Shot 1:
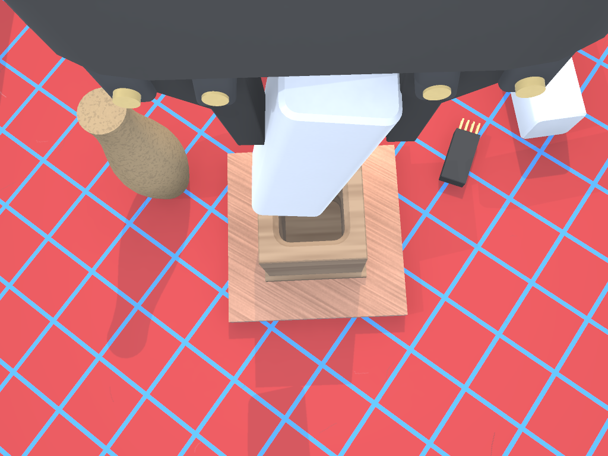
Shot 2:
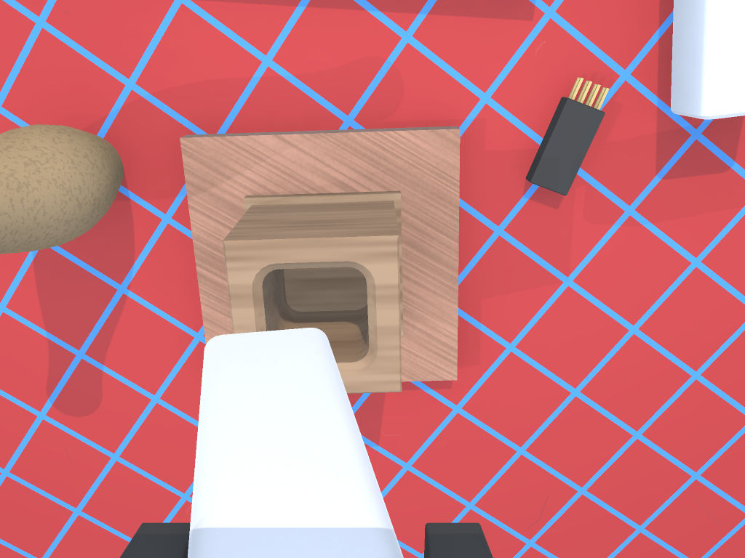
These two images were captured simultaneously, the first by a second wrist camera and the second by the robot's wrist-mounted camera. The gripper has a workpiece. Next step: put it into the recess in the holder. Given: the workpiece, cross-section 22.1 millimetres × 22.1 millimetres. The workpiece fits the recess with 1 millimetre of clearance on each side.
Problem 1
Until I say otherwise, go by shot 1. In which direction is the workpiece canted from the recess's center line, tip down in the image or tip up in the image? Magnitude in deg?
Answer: 0°
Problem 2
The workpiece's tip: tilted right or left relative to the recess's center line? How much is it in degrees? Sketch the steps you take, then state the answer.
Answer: Tip at (287, 181)
50 mm back along its center line: (317, 115)
If it were straight, that would be at (270, 112)
The difference has a component of 47.4 px right
At about 4.63 px/mm, that's 47.4 / 4.63 = 10.2 mm
Its tail end leans asin(10.2 / 50) = 12° that way, so its tip points left
Answer: left, 12°
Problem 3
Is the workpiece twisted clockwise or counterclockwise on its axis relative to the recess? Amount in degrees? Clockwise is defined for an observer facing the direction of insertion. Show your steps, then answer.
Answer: Across its tip, its midline runs from (255, 180) to (319, 183)
Matched to the recess, that would run from (255, 181) to (319, 182)
So it's rolled about 2° clockwise
Answer: clockwise, 2°
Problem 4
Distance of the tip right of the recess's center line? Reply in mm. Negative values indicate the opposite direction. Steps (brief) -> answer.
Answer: Tip at (287, 181), recess at (310, 208)
Gap along the axis ≈ 31.5 mm
Pushed straight in, it lands at (294, 207)
Its miss has a component of 16.3 px left
Scale that way ≈ 2.74 px/mm
Offset = 16.3 / 2.74 = 5.9 mm
Answer: -5.9
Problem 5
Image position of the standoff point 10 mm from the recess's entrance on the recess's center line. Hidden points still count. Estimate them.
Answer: (309, 201)
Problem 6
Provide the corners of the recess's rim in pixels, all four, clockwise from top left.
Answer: (276, 178), (341, 175), (345, 238), (278, 242)
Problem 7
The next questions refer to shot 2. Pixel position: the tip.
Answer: (269, 383)
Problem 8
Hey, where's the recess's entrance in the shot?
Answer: (315, 320)
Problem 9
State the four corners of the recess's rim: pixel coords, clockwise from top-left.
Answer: (259, 272), (366, 269), (369, 365), (268, 368)
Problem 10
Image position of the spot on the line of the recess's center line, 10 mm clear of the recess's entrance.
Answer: (312, 338)
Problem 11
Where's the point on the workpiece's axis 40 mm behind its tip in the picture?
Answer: (287, 532)
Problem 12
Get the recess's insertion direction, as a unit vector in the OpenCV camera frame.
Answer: [0.00, -0.33, 0.95]
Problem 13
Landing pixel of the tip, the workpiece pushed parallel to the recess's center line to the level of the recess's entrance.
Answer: (289, 318)
